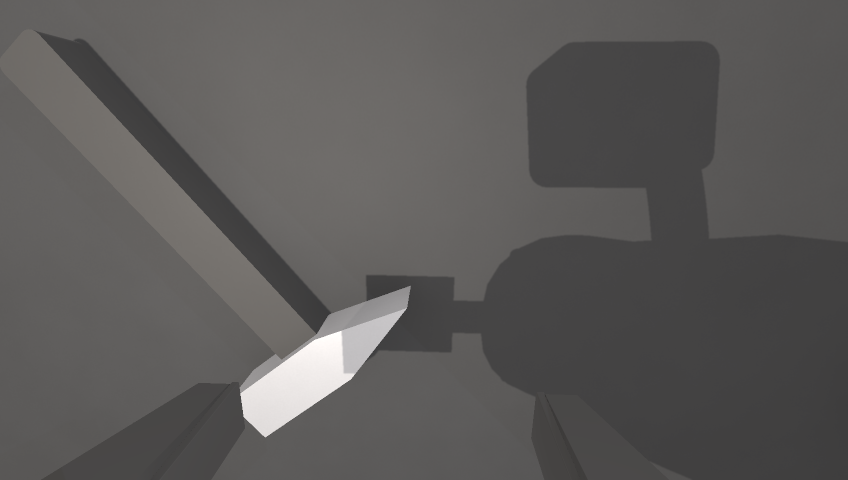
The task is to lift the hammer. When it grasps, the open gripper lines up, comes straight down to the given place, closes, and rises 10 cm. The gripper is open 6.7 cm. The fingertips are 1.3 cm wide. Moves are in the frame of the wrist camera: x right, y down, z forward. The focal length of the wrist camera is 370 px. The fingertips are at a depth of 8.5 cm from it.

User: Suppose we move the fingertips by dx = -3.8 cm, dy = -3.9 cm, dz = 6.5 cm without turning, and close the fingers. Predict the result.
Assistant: A finger hits the hammer on the way in.

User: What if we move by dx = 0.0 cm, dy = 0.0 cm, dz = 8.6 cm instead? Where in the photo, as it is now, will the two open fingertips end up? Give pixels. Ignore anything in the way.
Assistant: [333, 322] and [478, 326]

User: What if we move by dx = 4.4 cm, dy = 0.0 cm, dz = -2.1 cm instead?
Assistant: [436, 459] and [830, 474]
